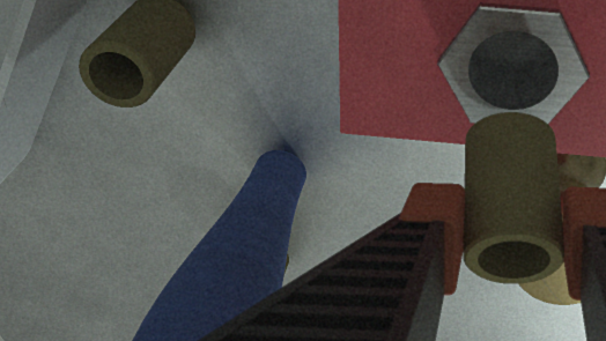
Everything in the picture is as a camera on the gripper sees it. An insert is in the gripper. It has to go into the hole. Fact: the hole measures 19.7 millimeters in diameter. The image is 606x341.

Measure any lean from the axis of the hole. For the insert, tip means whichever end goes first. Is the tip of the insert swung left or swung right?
It's swung left.
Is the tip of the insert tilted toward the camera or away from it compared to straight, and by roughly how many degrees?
Toward the camera, 17°
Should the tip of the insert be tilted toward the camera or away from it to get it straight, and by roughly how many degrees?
Away from the camera, 17°
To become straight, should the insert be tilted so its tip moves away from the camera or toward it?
It should be tilted so its tip moves away from the camera.
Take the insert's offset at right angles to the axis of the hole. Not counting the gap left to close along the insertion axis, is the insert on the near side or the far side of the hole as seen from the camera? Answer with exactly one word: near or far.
far
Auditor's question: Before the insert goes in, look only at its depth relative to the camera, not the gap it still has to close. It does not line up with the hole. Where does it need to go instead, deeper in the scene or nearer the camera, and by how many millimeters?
Nearer the camera, 10.6 mm
